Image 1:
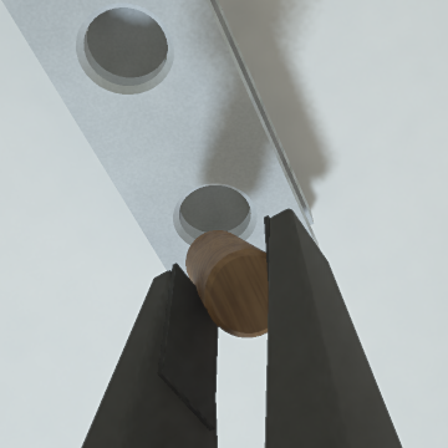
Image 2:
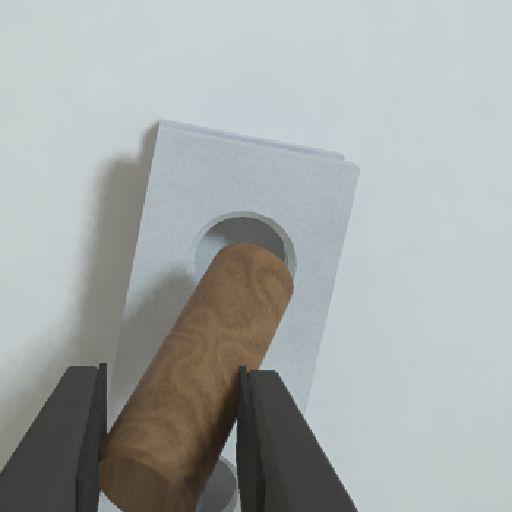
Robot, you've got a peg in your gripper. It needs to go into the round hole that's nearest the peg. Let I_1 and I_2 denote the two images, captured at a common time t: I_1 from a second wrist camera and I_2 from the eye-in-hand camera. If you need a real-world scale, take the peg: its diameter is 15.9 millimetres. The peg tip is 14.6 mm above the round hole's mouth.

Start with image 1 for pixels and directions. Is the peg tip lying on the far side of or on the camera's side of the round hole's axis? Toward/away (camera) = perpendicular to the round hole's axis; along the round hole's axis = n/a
Far side

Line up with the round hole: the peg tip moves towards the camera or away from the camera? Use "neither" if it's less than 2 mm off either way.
Towards

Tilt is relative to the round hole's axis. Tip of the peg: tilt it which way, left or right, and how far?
7° to the right

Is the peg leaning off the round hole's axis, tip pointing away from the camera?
Yes
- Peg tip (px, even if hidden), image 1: (216, 261)
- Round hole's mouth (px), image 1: (215, 218)
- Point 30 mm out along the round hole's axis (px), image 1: (216, 297)
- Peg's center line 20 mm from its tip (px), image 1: (227, 272)
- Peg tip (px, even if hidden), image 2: (253, 274)
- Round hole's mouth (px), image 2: (241, 264)
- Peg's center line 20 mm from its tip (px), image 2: (214, 348)
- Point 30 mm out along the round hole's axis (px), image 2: (255, 314)
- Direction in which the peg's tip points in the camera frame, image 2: [0.40, -0.51, 0.76]
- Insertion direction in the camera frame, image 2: [0.01, -0.15, 0.99]
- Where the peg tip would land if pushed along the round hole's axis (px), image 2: (247, 253)
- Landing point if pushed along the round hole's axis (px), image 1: (216, 226)

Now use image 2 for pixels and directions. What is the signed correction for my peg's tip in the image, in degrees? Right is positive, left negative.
-29°

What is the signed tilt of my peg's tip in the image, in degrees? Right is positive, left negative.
29°
